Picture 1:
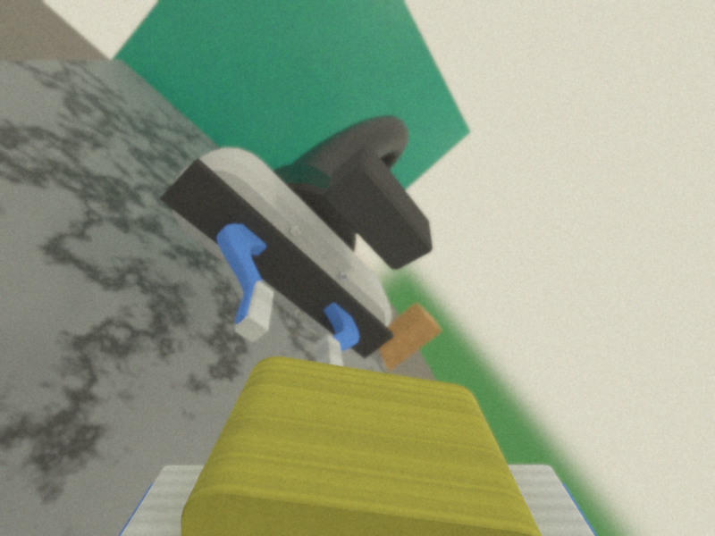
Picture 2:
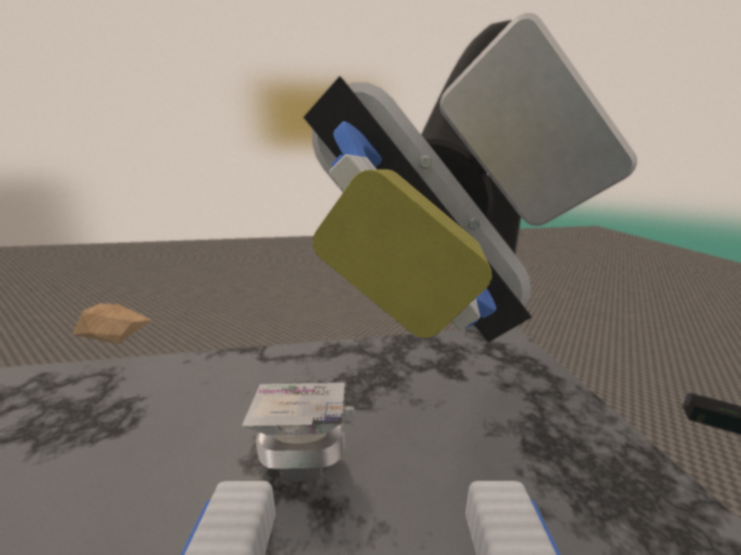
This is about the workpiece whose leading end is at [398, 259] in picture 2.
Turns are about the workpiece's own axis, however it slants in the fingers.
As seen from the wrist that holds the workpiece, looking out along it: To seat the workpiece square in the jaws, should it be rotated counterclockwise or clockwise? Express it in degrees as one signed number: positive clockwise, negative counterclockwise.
-11
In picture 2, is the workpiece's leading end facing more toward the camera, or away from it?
toward
